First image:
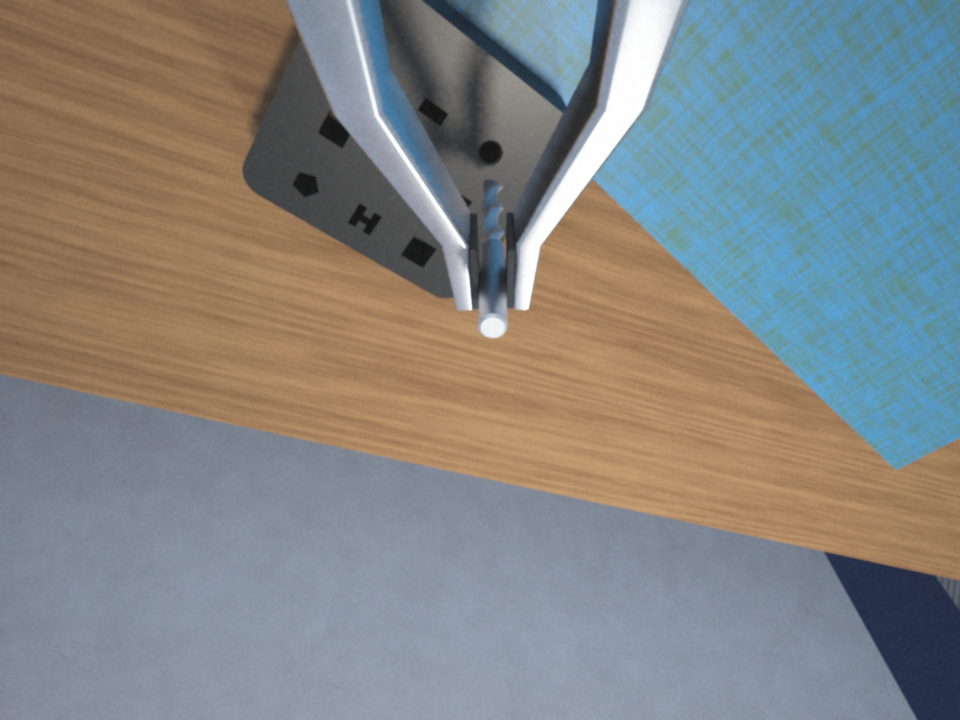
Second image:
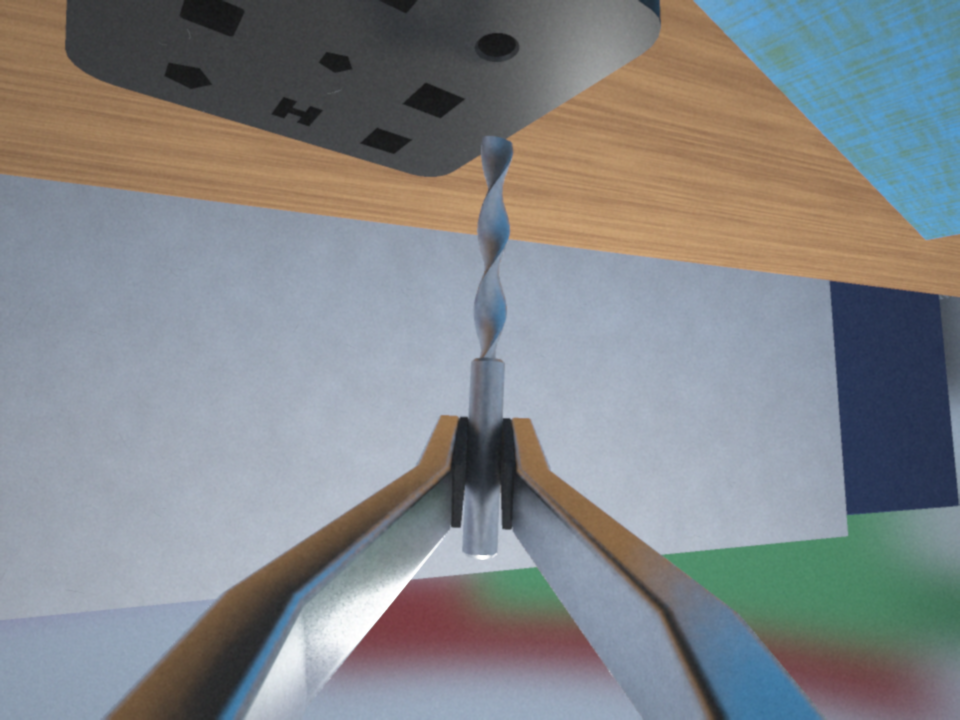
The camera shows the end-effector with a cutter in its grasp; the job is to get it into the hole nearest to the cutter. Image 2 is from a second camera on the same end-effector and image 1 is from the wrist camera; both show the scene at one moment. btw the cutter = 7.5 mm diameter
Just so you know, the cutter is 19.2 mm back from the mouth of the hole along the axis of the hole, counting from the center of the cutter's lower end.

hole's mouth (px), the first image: (490, 152)
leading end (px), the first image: (492, 184)
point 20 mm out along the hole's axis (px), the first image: (492, 171)
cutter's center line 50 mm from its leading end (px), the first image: (492, 247)
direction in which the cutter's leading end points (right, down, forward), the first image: [0.02, -0.62, 0.78]
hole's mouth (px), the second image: (497, 48)
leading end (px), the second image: (497, 140)
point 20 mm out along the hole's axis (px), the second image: (497, 132)
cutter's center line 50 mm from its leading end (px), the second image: (488, 356)
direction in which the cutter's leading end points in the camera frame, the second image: [0.04, -0.99, 0.12]
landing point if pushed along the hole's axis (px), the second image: (497, 62)
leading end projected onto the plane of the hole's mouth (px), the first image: (490, 166)
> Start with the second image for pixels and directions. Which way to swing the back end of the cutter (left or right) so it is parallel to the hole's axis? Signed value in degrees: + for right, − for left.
2.4
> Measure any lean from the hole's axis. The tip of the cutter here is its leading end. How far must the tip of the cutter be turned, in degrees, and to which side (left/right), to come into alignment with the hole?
2.4 degrees, left
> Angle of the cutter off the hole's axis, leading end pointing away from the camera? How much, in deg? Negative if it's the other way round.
0.3
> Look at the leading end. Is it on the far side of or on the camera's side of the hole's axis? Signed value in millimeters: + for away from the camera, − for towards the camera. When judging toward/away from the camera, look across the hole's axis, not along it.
5.3
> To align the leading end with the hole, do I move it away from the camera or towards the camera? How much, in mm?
towards, 5.3 mm
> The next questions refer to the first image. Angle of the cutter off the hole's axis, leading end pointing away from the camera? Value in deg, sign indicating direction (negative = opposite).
0.5
